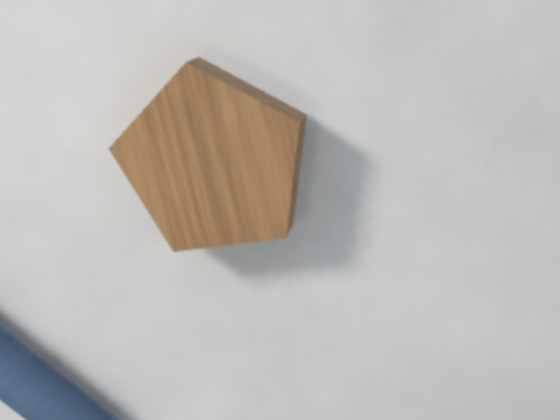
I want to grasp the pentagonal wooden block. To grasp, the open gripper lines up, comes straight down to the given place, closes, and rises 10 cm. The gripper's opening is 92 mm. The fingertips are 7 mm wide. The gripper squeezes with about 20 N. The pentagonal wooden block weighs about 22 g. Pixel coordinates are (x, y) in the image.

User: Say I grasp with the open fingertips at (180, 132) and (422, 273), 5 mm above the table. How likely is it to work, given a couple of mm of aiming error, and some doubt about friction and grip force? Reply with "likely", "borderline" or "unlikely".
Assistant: unlikely
